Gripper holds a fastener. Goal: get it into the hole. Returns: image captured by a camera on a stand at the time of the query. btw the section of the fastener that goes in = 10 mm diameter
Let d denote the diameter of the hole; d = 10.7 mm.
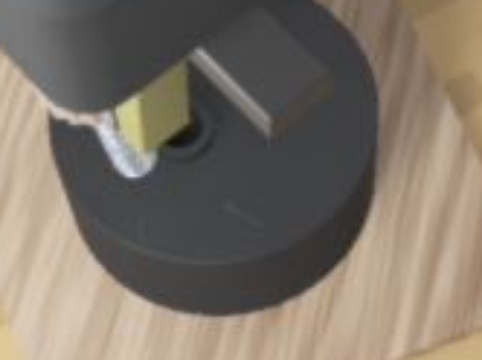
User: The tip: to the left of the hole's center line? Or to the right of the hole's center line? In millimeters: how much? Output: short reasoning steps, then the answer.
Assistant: Tip at [135, 157], hole at [179, 127]
Gap along the axis ≈ 7.8 mm
Pushed straight in, it lands at [139, 172]
Its miss has a component of 48.4 px to the left
Scale that way ≈ 4.42 px/mm
Offset = 48.4 / 4.42 = 11.0 mm
=> Left, 11.0 mm

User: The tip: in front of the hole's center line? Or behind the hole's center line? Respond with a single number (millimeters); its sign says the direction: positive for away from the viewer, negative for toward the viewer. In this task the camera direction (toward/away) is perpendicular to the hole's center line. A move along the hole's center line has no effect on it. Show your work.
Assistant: Tip at [135, 157], hole at [179, 127]
Gap along the axis ≈ 7.8 mm
Pushed straight in, it lands at [139, 172]
Its miss has a component of 36.5 px toward the viewer
Scale that way ≈ 3.91 px/mm
Offset = 36.5 / 3.91 = 9.3 mm
=> -9.3
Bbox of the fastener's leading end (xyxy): [114, 137, 157, 177]
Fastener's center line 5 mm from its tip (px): [131, 147]
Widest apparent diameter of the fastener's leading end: 43 px
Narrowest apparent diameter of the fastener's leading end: 38 px
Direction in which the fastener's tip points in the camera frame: [0.07, 0.40, 0.91]
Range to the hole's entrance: 36.8 cm
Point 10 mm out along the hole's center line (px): [175, 106]
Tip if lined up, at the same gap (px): [176, 111]
